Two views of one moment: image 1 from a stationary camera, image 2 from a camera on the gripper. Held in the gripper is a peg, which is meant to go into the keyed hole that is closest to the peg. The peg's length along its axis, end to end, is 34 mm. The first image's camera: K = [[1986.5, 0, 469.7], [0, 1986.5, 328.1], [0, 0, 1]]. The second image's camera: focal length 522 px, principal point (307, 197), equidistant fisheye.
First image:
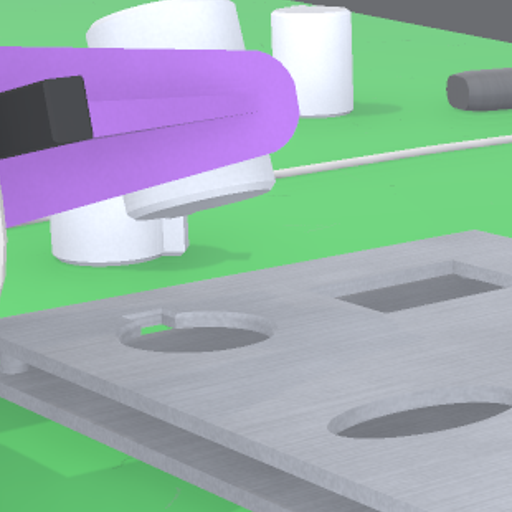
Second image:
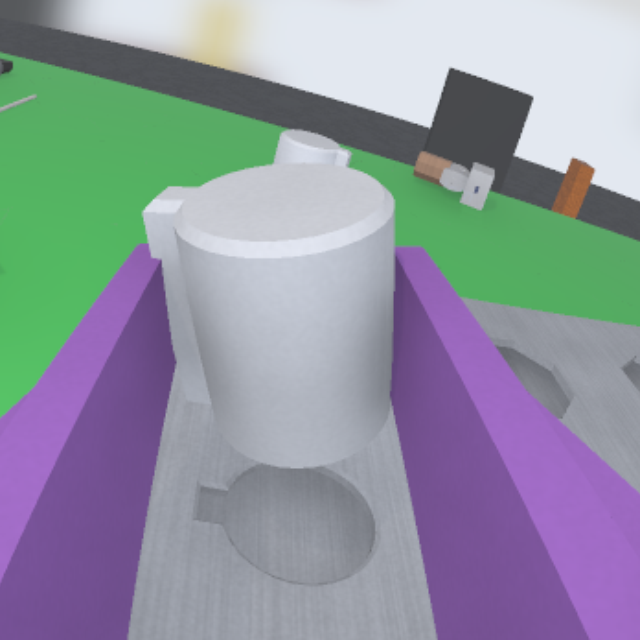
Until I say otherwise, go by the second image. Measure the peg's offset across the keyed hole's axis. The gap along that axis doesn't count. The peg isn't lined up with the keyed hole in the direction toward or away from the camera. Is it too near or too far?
Too far
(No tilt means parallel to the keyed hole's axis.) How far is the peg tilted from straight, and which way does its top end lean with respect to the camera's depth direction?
7 degrees, top end toward the camera
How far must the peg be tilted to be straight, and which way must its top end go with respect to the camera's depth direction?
7 degrees, top end away from the camera
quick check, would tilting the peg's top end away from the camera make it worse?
no
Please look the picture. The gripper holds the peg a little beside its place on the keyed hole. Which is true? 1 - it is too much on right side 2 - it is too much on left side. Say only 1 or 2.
2
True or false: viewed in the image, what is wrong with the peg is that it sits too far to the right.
False
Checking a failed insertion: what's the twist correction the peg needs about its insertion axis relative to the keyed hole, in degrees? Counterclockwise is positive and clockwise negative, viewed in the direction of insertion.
15°
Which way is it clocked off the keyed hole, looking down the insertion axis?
Clockwise
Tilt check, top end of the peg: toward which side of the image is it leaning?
Left
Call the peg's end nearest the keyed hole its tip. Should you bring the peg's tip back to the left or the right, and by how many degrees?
The left, 17°
